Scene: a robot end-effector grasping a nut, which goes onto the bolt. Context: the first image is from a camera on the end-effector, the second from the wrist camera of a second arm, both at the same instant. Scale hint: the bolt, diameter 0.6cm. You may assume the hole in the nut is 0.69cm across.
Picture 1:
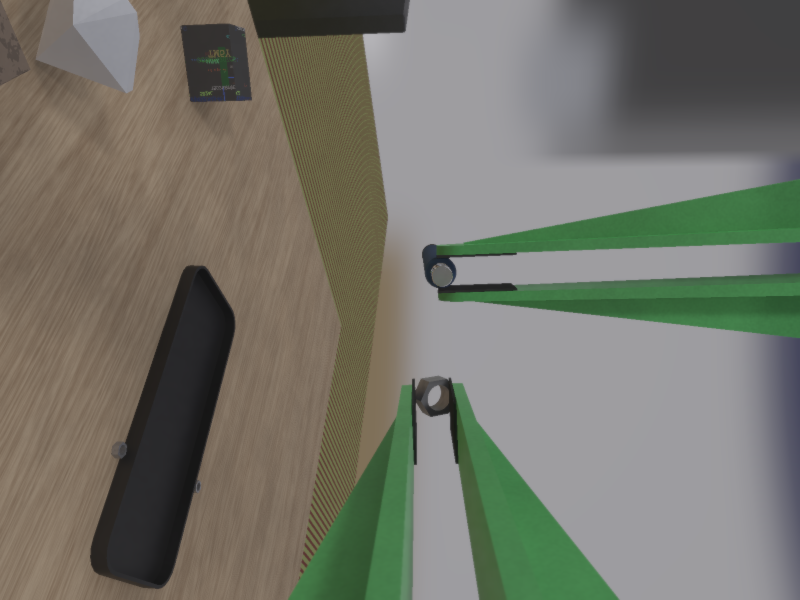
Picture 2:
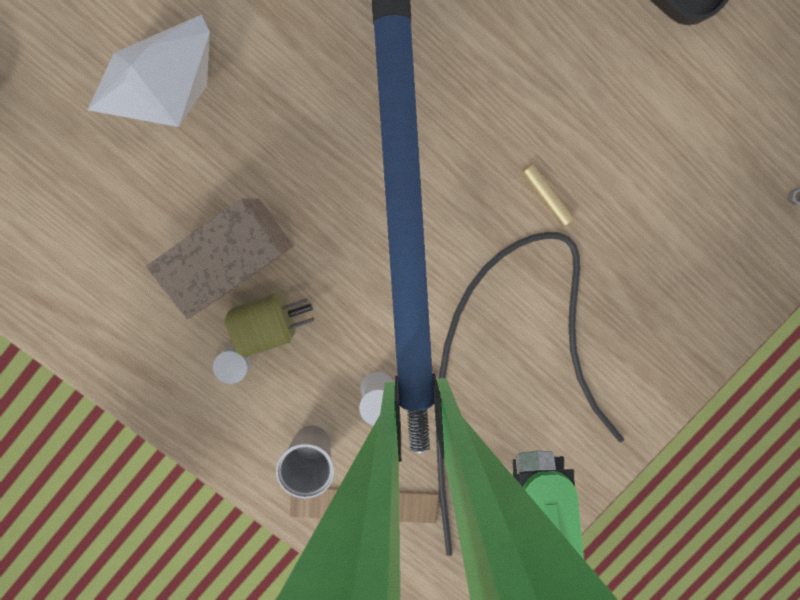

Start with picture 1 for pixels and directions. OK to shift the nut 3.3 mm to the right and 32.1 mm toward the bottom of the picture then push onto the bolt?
Not yet. That move goes the wrong way. Tilt the nut's back end 28° to the left and 3° toward the bottom of the picture, pivoting on its leading end. Move the nut 3.3 mm to the right and 32.1 mm toward the top of the picture. Then push it straight on.
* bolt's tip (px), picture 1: [442, 276]
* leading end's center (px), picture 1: [430, 393]
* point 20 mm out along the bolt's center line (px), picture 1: [445, 283]
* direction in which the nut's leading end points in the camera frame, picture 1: [-0.44, -0.07, 0.90]
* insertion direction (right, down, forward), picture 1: [0.03, -0.13, 0.99]
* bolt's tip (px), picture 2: [419, 449]
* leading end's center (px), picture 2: [533, 453]
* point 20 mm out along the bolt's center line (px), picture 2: [424, 520]
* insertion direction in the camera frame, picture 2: [-0.07, -0.99, -0.09]
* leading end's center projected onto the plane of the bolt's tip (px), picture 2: [533, 436]
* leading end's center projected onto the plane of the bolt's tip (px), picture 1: [429, 388]
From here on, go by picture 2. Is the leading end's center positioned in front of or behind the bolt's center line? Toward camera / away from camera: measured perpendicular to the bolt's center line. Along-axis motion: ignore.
behind
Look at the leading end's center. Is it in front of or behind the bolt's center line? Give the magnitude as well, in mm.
8.3 mm behind
